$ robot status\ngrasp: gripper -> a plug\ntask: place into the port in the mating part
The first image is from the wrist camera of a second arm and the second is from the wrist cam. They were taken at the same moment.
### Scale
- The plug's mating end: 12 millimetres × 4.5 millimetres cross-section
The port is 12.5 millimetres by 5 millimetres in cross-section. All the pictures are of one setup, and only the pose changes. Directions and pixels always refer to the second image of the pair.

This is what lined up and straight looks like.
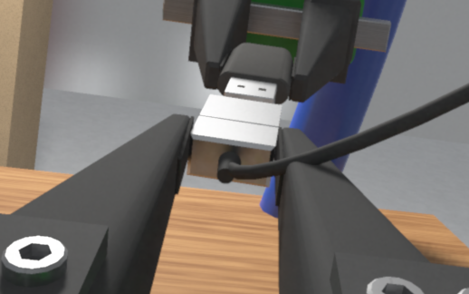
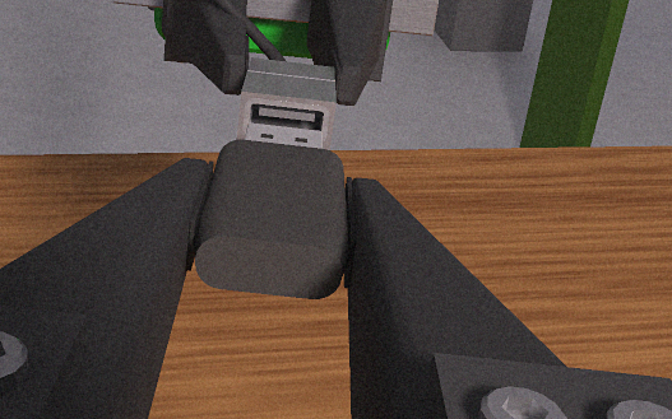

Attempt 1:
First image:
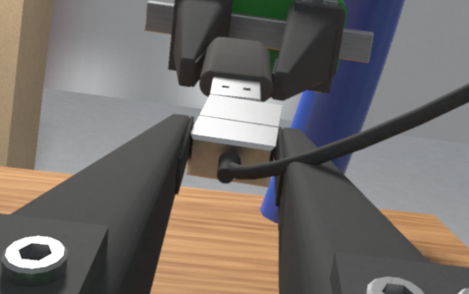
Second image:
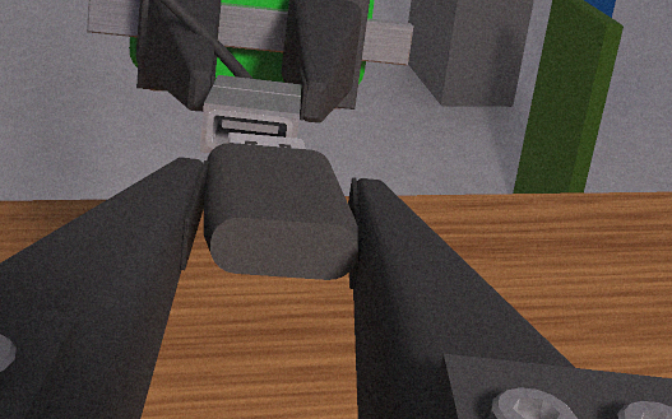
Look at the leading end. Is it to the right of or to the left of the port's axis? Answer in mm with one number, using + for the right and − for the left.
3.0
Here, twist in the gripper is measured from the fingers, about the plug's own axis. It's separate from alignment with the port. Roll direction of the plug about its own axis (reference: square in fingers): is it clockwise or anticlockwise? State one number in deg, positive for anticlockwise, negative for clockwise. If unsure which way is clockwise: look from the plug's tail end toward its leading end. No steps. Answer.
0
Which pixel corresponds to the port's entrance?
x=249, y=133
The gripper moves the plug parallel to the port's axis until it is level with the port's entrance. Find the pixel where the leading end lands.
x=267, y=136
